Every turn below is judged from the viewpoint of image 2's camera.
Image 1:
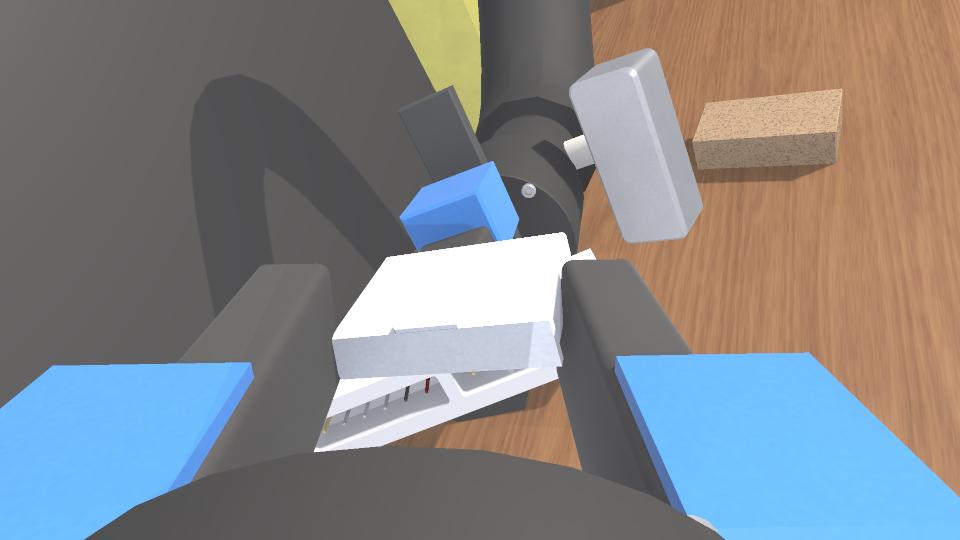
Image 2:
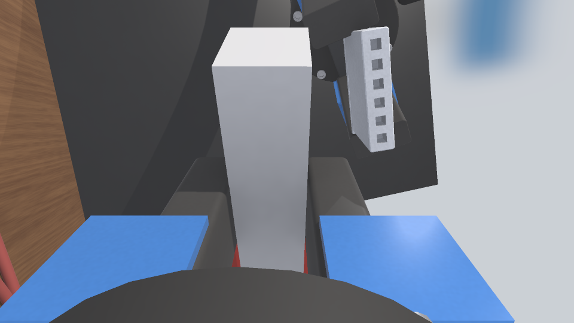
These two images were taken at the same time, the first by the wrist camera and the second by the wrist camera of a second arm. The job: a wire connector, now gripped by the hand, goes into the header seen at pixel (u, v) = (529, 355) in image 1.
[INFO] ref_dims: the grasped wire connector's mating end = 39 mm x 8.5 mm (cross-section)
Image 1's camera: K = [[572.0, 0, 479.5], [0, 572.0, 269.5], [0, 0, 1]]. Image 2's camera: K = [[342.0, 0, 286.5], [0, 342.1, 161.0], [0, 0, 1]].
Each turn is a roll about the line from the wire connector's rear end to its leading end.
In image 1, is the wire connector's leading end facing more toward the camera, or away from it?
away

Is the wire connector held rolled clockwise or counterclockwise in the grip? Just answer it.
clockwise

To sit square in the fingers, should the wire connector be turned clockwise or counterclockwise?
counterclockwise
